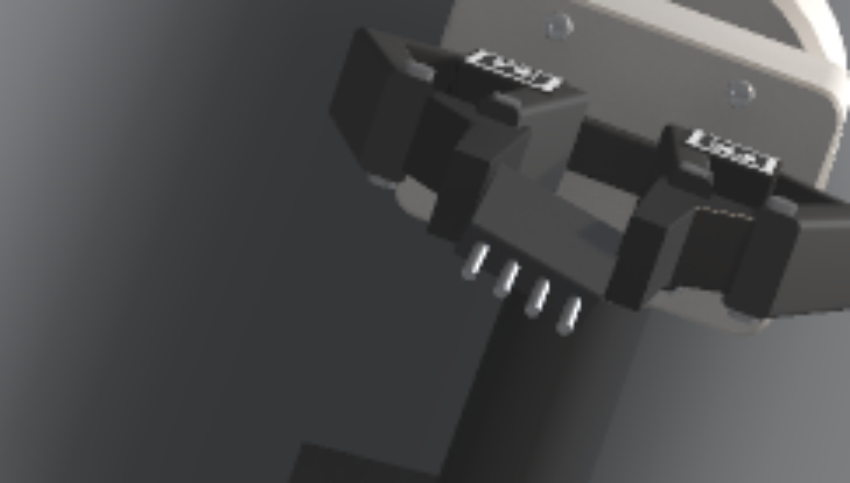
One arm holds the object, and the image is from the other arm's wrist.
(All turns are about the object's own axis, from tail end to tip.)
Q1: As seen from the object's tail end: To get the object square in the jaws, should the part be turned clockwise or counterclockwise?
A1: clockwise

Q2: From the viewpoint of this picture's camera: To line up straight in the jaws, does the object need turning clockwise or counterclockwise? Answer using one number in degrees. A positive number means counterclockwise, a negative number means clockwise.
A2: 13

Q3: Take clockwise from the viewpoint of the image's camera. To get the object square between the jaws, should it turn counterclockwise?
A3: yes

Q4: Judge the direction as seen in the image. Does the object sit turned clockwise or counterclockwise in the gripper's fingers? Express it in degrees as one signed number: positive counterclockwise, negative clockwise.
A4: -13
